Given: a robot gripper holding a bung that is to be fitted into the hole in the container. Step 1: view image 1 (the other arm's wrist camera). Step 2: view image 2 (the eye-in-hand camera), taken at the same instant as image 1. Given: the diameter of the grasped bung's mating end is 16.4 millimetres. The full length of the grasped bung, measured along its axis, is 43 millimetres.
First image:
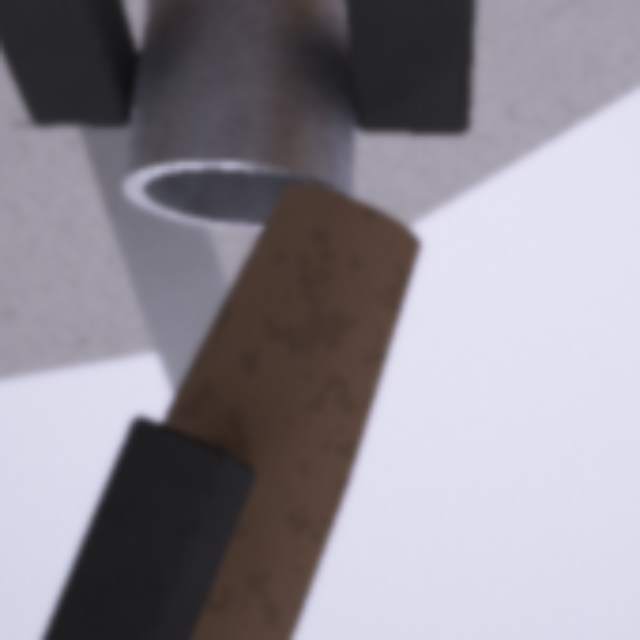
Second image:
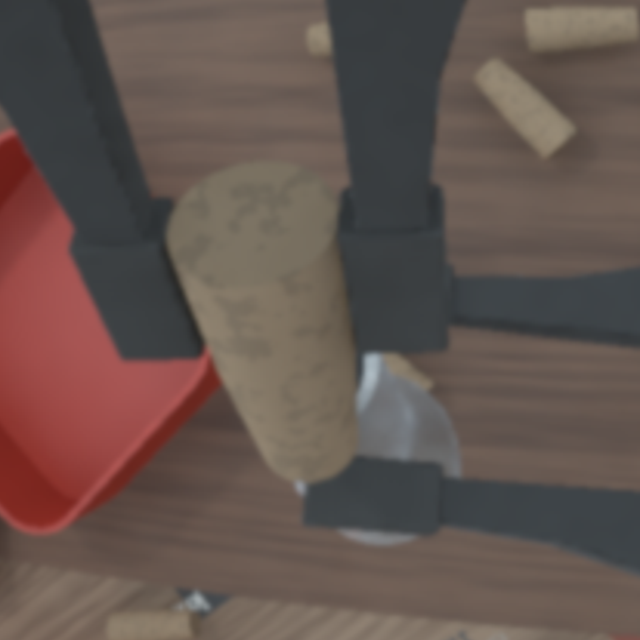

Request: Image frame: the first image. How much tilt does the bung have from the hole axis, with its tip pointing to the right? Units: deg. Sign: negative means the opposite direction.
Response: 19
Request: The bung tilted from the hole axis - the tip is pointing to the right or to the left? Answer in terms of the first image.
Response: Right
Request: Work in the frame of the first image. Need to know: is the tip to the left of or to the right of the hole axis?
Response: Right
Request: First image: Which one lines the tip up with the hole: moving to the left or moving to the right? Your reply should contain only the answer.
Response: Left
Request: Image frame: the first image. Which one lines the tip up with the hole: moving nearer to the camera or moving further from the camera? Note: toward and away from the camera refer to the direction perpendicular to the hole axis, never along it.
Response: Further
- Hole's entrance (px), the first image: (237, 198)
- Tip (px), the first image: (351, 219)
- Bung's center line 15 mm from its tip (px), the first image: (286, 378)
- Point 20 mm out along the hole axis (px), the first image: (222, 419)
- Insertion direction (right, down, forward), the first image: [0.02, -0.94, 0.35]
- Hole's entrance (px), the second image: (304, 367)
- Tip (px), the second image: (309, 439)
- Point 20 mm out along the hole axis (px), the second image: (268, 322)
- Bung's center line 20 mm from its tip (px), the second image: (286, 353)
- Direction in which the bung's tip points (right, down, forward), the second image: [0.03, 0.58, 0.82]
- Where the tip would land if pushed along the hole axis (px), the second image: (313, 442)
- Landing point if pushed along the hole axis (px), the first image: (352, 194)
